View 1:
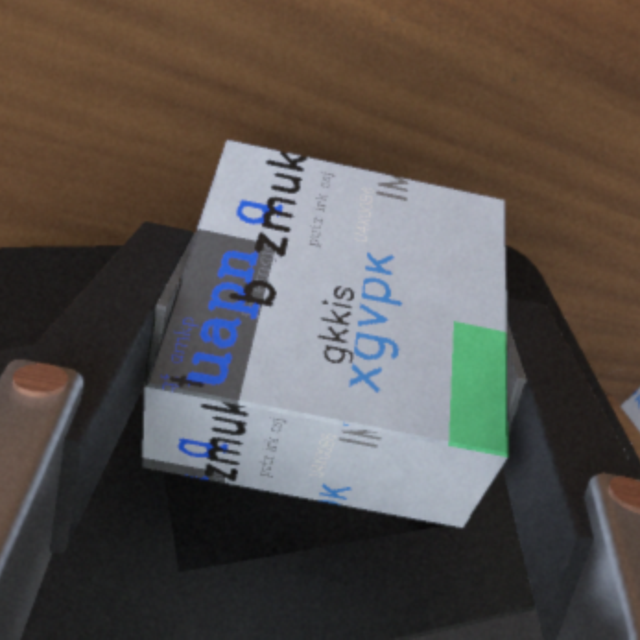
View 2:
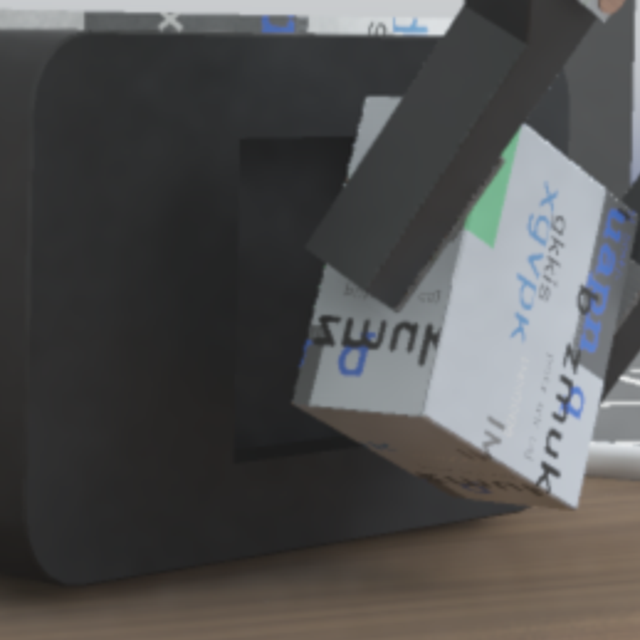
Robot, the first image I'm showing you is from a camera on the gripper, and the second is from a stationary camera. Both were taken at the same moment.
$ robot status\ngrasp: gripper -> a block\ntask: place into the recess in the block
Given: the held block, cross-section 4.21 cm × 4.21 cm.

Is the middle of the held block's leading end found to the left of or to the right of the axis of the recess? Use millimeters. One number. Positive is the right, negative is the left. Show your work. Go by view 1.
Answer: Leading end at (326, 362), recess at (296, 410)
Gap along the axis ≈ 12.6 mm
Pushed straight in, it lands at (304, 408)
Its miss has a component of 6.0 px to the right
Scale that way ≈ 6.43 px/mm
Offset = 6.0 / 6.43 = 0.9 mm
So: 0.9
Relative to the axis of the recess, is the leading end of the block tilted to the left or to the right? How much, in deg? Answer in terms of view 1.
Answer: 6° right
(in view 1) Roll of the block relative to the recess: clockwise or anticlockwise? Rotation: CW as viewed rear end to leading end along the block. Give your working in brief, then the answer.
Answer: Across its leading end, its midline runs from (184, 334) to (465, 390)
Matched to the recess, that would run from (181, 384) to (456, 343)
So it's rolled about 23° clockwise
So: clockwise
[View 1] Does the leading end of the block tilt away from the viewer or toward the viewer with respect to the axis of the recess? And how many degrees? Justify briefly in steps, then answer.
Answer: Leading end at (326, 362)
20 mm back along its center line: (351, 278)
If it were straight, that would be at (369, 276)
The difference has a component of 9.0 px toward the viewer
At about 5.48 px/mm, that's 9.0 / 5.48 = 1.6 mm
Its rear end leans asin(1.6 / 20) = 5° that way, so its leading end points away from the viewer
So: 5° away
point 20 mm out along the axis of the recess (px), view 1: (333, 333)
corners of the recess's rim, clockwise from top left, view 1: (138, 305), (380, 294), (465, 522), (178, 572)
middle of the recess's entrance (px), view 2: (343, 293)
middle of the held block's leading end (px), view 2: (408, 301)
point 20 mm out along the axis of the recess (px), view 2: (457, 304)
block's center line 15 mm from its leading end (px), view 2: (504, 308)
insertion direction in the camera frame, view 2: [-0.73, -0.04, 0.68]
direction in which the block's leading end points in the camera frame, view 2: [-0.81, -0.03, 0.58]
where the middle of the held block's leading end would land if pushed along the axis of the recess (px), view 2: (338, 294)
